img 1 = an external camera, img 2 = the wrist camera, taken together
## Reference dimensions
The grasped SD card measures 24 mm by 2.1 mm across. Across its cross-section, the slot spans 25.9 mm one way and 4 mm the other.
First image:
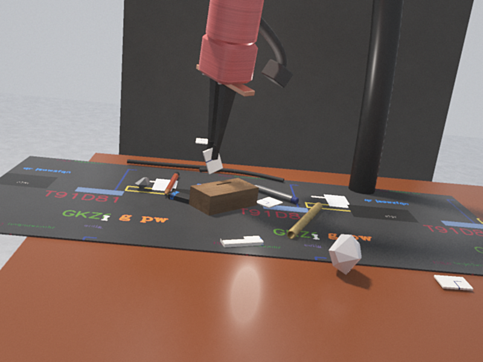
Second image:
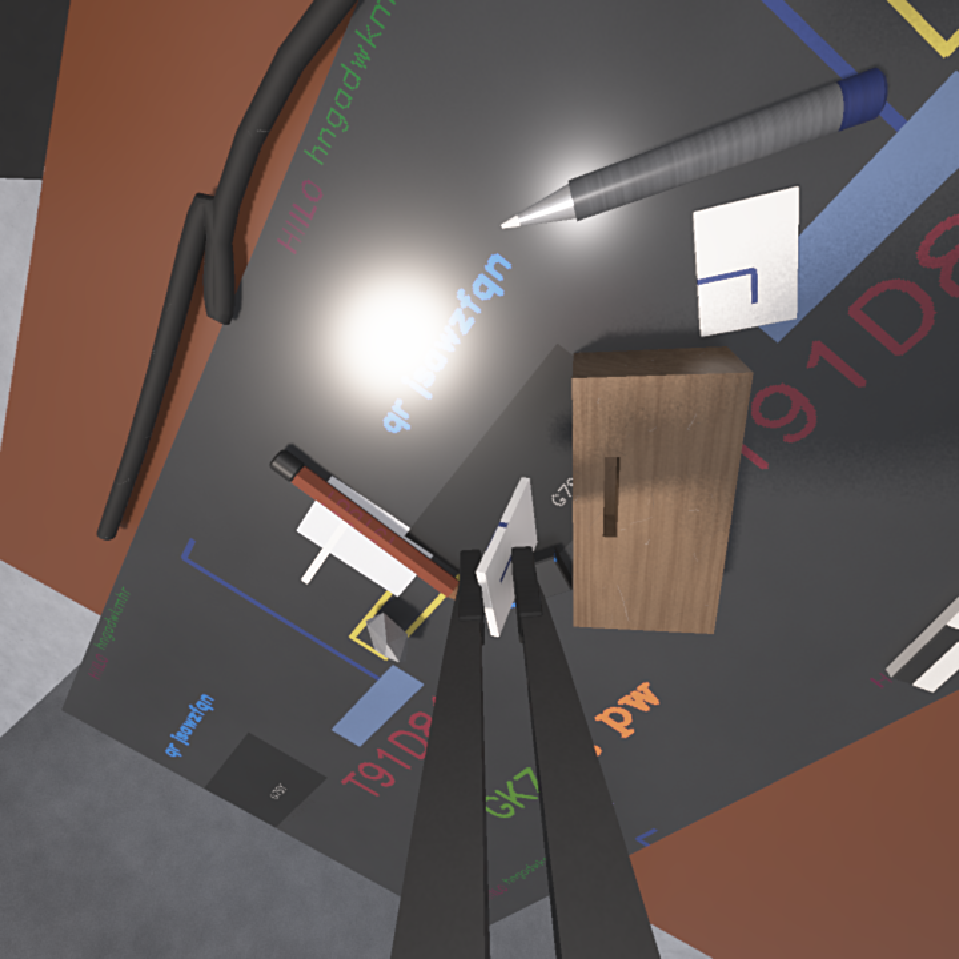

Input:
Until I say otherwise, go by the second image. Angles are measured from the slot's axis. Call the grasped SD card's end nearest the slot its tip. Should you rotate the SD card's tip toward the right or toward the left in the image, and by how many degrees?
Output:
Toward the left, 13°

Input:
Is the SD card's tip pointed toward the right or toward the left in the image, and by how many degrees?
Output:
Toward the right, 13°

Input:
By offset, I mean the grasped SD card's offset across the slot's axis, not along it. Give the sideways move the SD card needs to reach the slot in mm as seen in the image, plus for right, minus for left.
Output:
+21.9 mm

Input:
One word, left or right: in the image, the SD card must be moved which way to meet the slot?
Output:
right

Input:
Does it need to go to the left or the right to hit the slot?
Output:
right

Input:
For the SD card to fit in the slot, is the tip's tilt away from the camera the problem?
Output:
No

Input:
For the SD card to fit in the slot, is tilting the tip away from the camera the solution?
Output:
Yes

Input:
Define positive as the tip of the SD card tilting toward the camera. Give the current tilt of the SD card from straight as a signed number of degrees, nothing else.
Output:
15

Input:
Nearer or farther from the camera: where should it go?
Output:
farther
